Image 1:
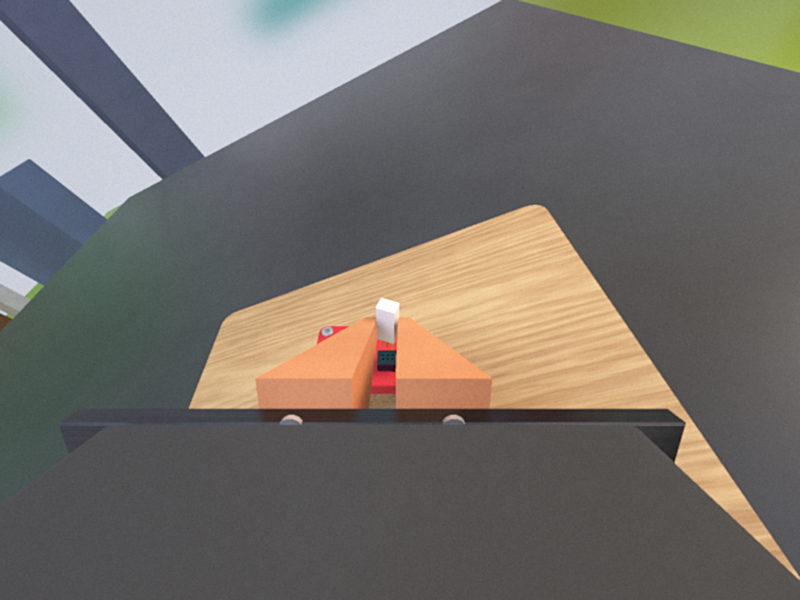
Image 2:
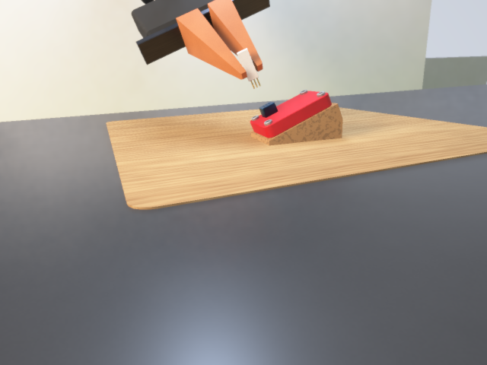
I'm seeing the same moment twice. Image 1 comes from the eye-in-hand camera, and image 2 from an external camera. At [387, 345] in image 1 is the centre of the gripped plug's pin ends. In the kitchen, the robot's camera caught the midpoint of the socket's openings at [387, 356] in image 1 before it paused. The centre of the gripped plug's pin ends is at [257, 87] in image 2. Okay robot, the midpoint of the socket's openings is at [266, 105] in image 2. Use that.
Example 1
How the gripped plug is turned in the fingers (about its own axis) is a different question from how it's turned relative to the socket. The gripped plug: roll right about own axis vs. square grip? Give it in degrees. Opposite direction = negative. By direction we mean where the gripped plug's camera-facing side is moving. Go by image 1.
-20
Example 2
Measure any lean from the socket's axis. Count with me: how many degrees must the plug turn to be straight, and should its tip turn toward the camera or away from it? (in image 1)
2 degrees, away from the camera.
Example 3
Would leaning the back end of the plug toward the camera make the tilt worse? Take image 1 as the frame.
No
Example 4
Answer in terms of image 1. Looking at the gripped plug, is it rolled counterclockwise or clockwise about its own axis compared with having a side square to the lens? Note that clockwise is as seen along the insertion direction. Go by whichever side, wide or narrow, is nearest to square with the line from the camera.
clockwise
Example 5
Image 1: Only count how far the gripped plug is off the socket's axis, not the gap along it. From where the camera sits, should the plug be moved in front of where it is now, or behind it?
behind
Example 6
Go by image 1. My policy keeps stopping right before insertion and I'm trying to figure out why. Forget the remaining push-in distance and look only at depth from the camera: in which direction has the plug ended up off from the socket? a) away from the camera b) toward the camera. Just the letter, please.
b
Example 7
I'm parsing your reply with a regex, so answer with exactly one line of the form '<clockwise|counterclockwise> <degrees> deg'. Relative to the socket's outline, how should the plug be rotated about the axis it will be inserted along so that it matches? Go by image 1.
counterclockwise 20 deg
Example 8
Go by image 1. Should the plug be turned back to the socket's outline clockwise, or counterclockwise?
counterclockwise
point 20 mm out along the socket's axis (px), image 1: [386, 335]
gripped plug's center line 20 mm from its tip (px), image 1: [387, 320]
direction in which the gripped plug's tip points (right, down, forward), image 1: [-0.03, 0.69, 0.72]
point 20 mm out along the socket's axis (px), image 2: [257, 81]
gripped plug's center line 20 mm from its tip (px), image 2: [247, 63]
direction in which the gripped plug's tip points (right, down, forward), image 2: [0.40, 0.81, 0.42]
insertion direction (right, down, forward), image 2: [0.40, 0.83, 0.39]
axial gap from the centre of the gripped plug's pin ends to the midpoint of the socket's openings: 15.7 mm
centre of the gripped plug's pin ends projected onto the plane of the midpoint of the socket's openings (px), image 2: [264, 104]
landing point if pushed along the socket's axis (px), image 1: [388, 361]
